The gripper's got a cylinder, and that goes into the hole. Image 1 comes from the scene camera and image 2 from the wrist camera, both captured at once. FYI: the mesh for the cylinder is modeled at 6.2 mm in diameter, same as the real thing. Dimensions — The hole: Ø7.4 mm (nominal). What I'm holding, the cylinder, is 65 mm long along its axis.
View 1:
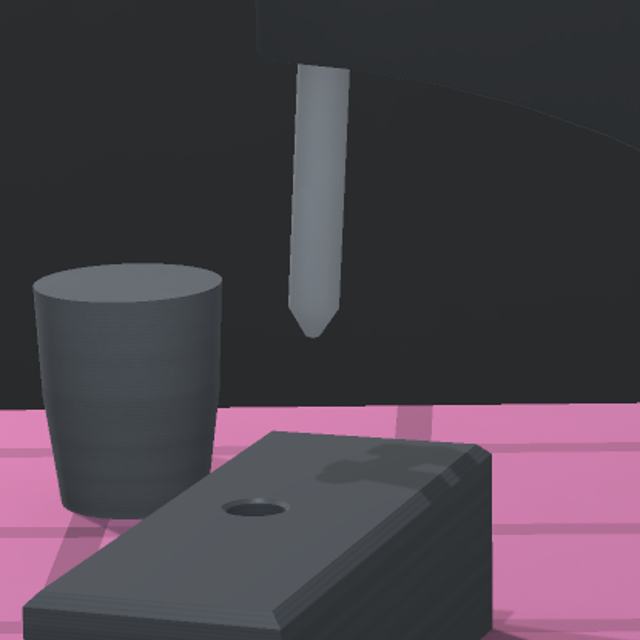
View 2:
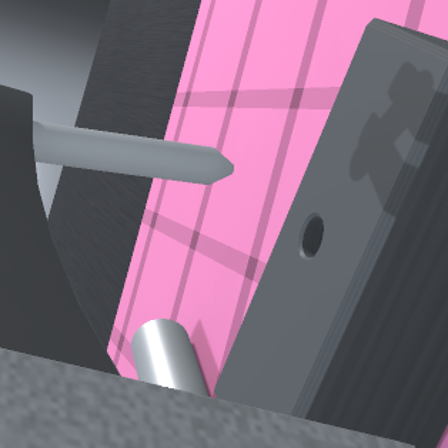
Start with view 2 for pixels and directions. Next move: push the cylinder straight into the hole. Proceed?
Not yet. Tilt the cylinder's rear end 7° toward the top of the picture and 4° to the far side, pivoting on its tip. Shift the cylinder 0.74 cm toward the bottom of the picture and 0.71 cm to the far side. Then slide it straight in.
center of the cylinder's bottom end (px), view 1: (312, 335)
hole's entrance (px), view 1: (255, 507)
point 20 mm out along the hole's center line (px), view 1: (251, 348)
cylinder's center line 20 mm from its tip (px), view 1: (319, 179)
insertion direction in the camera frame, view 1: [0.04, 0.96, 0.28]
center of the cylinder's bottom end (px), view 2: (231, 169)
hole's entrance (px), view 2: (310, 236)
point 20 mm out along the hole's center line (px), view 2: (204, 207)
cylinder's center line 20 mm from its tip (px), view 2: (115, 152)
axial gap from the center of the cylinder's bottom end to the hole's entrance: 1.99 cm
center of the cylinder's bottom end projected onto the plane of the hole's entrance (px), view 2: (341, 199)
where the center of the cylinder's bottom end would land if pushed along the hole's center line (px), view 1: (315, 490)
